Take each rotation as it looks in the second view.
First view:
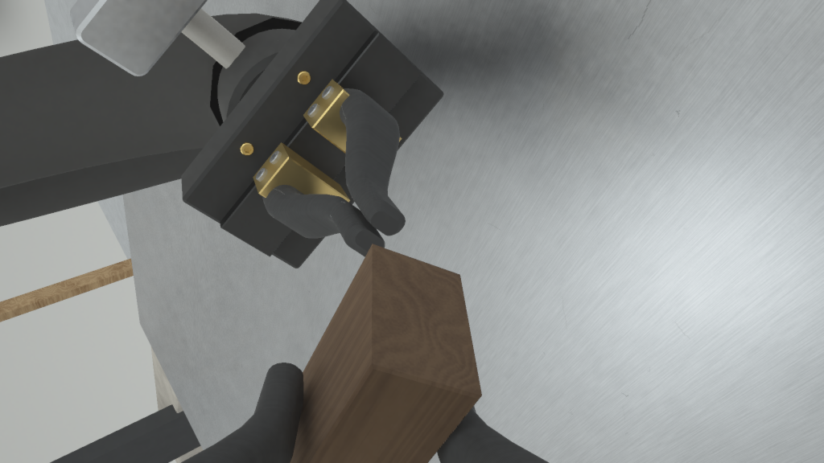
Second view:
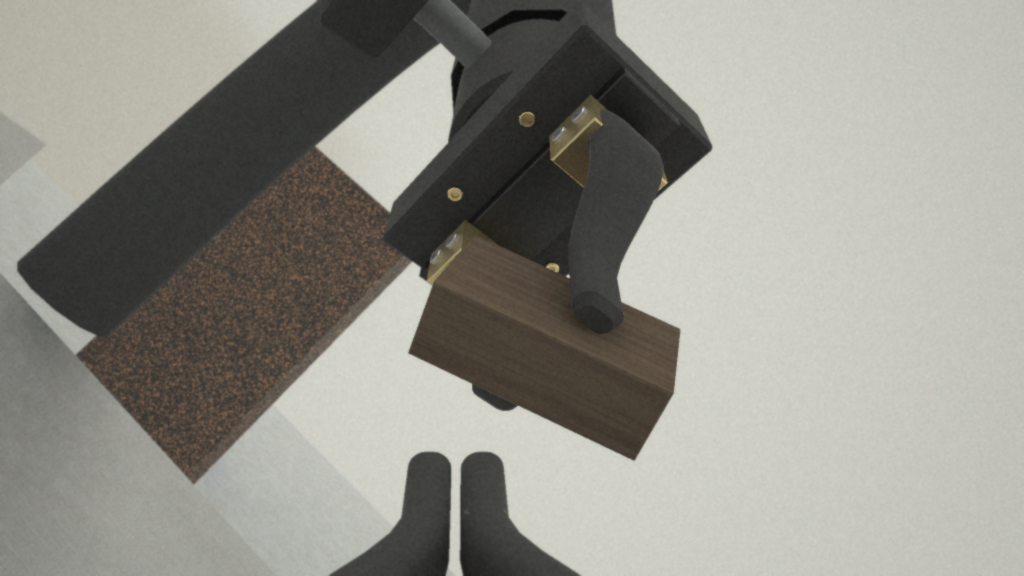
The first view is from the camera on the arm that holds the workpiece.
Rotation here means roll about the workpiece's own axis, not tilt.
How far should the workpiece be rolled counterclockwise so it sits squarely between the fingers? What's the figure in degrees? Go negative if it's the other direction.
-23
